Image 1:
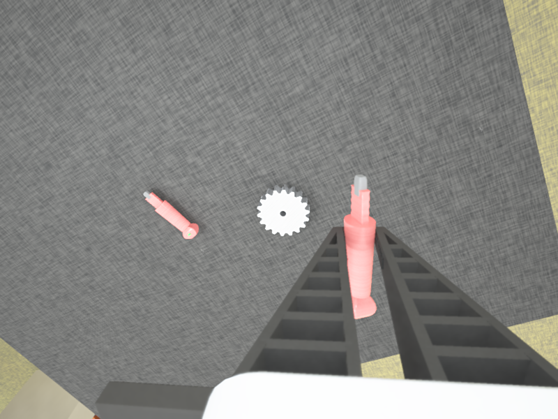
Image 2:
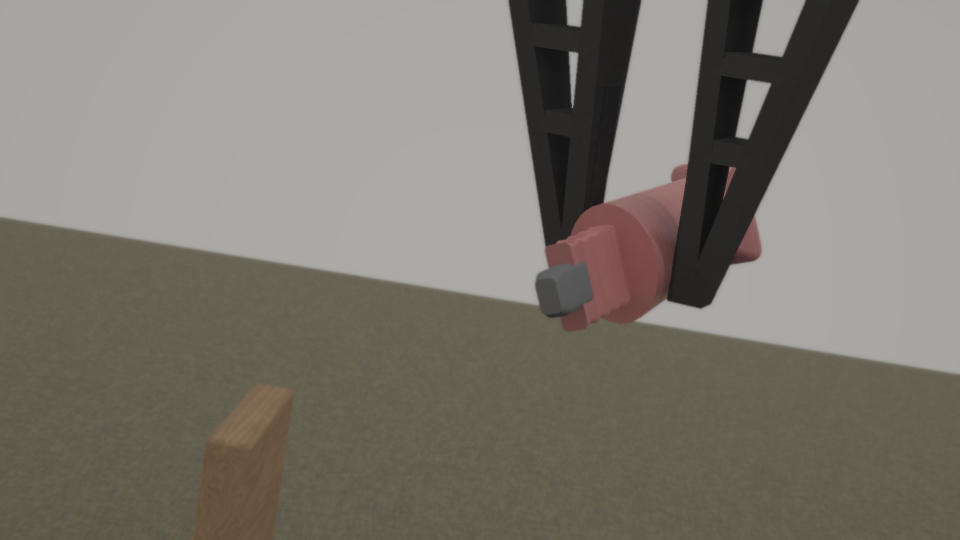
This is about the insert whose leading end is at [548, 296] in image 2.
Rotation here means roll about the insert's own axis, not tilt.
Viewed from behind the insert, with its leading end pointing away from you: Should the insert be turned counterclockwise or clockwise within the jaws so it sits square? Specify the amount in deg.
21.2° counterclockwise
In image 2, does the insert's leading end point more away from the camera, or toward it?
Toward
